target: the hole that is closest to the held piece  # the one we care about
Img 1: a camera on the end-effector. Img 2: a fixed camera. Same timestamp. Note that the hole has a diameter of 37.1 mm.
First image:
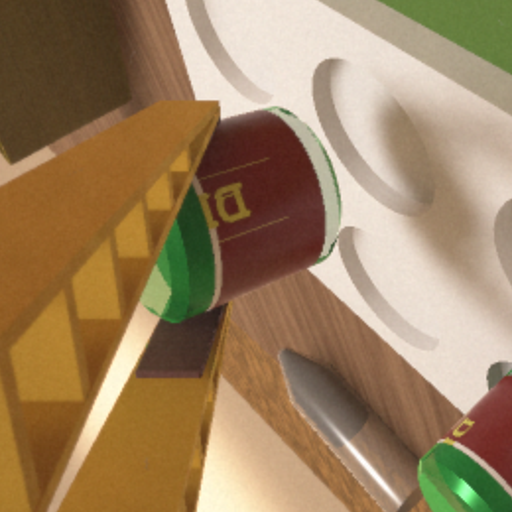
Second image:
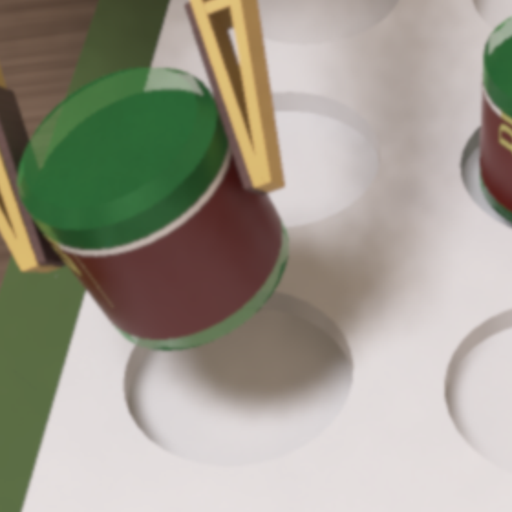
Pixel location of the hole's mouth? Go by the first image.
(369, 139)
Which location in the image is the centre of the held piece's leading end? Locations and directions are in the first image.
(299, 182)
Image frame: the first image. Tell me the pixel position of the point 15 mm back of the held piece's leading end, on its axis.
(227, 207)
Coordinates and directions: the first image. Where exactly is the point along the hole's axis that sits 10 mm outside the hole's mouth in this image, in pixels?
(332, 165)
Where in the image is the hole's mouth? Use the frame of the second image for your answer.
(238, 372)
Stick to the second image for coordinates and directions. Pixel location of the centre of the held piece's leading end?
(201, 278)
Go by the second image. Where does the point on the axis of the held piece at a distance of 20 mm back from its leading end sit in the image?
(145, 191)
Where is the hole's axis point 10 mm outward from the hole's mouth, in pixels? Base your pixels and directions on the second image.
(232, 331)
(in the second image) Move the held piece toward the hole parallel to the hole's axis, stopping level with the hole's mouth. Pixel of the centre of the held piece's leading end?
(215, 360)
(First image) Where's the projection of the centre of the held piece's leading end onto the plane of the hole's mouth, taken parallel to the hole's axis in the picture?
(376, 130)
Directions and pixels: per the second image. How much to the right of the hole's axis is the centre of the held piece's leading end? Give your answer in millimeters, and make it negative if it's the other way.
-3.3
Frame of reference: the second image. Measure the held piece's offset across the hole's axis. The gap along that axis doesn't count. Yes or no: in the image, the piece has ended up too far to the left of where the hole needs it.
Yes
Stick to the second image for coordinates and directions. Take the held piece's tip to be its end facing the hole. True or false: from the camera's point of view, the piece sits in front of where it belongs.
False
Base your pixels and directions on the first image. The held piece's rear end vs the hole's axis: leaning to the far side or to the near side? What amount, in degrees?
10° to the near side
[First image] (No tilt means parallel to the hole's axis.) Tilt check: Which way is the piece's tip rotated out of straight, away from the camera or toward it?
The tip is rotated 10° away from the camera.
